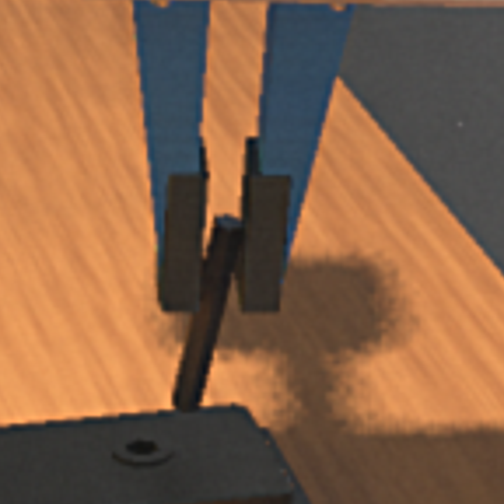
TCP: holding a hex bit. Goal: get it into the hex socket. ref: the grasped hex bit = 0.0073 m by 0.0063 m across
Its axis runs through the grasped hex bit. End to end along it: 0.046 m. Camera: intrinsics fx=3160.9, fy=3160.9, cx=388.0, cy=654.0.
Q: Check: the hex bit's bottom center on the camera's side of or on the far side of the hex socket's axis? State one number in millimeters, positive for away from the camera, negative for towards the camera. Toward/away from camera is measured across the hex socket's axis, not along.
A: 5.0

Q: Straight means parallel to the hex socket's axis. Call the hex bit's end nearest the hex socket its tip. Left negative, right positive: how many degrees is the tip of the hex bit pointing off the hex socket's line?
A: -11°

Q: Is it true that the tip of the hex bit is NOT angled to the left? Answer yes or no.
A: no

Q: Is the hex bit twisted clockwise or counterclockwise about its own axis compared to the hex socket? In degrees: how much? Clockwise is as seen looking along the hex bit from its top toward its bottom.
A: Can't tell exactly from this view: probably between 27° clockwise and 22° counterclockwise. A closer look or another angle would help.

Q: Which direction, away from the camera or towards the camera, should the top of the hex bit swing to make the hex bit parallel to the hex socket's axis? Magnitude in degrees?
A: away, 5°

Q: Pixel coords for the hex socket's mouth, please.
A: (142, 447)

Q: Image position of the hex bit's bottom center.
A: (184, 405)

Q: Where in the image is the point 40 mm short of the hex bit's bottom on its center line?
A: (223, 246)

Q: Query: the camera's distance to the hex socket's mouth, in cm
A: 69.0 cm

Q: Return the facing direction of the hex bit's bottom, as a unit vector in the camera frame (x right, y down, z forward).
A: [-0.24, 0.79, 0.56]

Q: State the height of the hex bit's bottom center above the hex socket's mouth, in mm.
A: 7.7 mm
